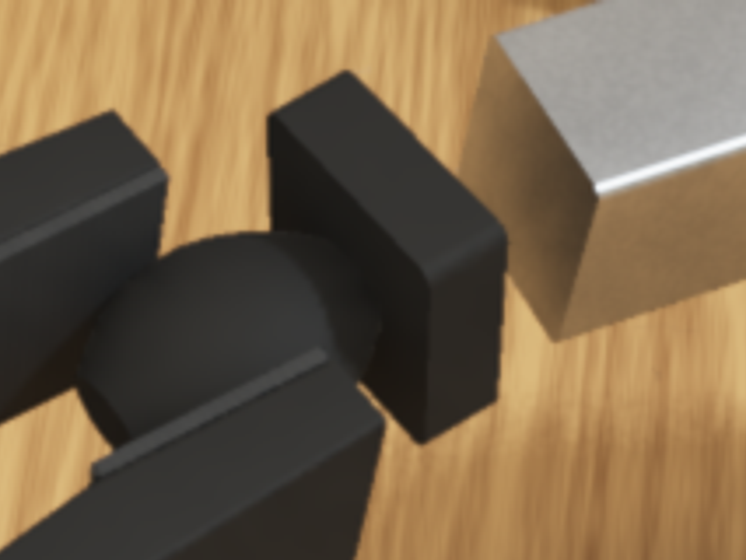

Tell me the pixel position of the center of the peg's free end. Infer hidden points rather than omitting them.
(523, 191)

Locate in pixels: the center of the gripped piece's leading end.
(423, 237)

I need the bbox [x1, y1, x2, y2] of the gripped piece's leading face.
[343, 59, 511, 409]

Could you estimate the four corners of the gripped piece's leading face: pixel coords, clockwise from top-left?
(344, 59), (511, 231), (500, 409), (343, 243)

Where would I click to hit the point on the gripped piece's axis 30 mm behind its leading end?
(145, 400)

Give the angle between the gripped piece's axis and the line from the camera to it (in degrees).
67.0°

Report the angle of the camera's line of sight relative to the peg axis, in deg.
64.7°

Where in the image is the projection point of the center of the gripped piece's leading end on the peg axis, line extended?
(440, 218)

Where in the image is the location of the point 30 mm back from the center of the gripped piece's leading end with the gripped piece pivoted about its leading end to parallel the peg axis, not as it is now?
(119, 336)

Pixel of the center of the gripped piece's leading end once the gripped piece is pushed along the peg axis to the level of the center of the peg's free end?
(505, 210)

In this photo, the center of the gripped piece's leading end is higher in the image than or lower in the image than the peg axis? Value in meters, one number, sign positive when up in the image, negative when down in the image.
-0.0011

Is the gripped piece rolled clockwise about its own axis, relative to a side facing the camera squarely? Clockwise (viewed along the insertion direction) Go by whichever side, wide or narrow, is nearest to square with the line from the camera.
No

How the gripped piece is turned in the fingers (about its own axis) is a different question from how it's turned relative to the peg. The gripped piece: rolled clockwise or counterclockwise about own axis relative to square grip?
Counterclockwise

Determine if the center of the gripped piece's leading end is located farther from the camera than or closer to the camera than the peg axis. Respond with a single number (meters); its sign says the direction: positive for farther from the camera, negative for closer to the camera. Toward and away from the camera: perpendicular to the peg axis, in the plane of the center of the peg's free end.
0.0047

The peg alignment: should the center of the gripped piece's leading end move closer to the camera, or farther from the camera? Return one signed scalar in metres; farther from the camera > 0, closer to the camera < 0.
-0.0047
